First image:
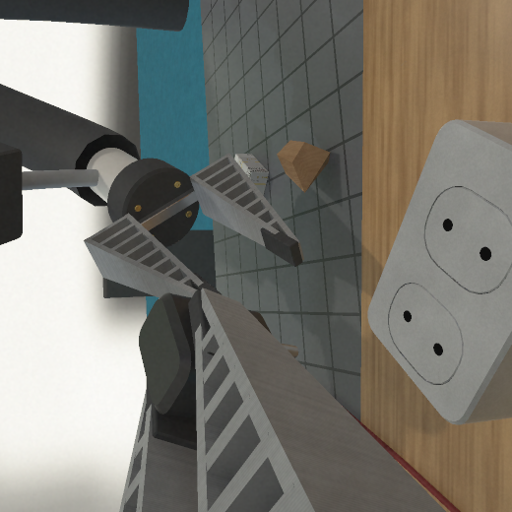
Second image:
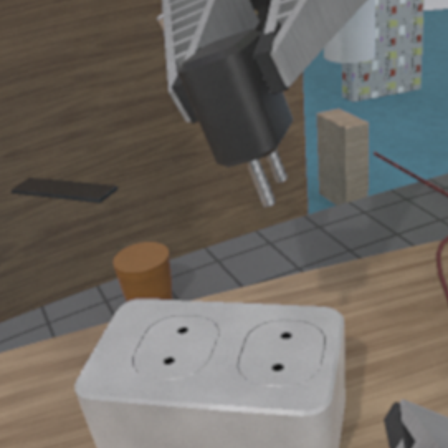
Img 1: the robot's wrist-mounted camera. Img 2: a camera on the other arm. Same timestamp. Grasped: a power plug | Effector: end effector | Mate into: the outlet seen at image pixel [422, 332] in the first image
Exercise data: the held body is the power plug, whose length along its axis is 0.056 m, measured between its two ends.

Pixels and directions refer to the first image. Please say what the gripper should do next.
Swing the power plug's rear end 11° toward the bottom of the picture and 13° away from the viewer, pivoting on its tip. Twist it 2° anticlockwise, as seen from its rear end. Shift the power plug 10.9 mm toward the top of the picture and 12.1 mm away from the viewer. Then push it straight in.
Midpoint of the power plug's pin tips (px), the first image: [307, 373]
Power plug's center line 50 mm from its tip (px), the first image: [174, 351]
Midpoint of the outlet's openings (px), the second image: [282, 351]
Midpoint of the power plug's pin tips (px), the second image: [276, 192]
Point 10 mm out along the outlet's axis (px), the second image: [280, 330]
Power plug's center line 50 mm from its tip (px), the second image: [224, 60]
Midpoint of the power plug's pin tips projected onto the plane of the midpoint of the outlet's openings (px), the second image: [286, 325]
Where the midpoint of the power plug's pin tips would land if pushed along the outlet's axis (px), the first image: [451, 360]
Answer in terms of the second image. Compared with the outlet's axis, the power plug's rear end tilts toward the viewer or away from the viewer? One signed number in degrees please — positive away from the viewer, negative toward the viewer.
4
